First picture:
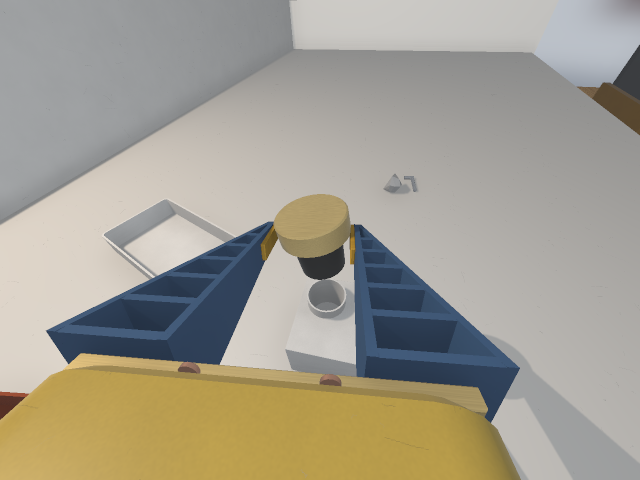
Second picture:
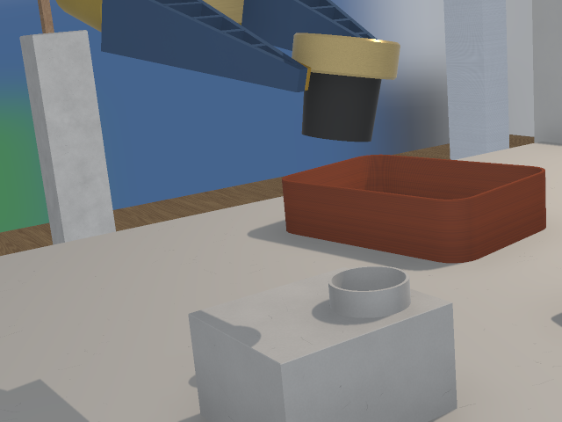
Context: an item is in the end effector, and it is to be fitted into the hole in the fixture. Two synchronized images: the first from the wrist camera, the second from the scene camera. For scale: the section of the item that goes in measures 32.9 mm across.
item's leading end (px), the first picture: [323, 263]
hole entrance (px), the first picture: [326, 294]
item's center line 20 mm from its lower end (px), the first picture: [317, 241]
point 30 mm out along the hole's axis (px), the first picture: [325, 274]
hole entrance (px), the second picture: [368, 278]
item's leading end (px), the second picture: [336, 137]
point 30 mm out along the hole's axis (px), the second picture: [364, 212]
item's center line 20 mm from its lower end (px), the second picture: [341, 91]
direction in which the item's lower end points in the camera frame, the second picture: [-0.10, 0.98, 0.19]
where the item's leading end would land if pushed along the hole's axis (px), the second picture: [346, 272]
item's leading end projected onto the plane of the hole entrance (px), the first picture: [325, 307]
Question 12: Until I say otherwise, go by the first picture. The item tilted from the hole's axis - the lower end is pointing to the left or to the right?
right
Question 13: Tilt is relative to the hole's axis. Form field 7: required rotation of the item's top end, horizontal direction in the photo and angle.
Right, 9.2°
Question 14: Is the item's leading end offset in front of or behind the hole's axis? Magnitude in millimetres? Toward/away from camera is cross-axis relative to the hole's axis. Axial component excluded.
in front, 13.8 mm
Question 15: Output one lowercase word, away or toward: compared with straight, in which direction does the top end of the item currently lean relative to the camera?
away
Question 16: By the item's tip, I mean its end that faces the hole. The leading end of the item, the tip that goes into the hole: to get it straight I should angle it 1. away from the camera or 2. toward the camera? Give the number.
1
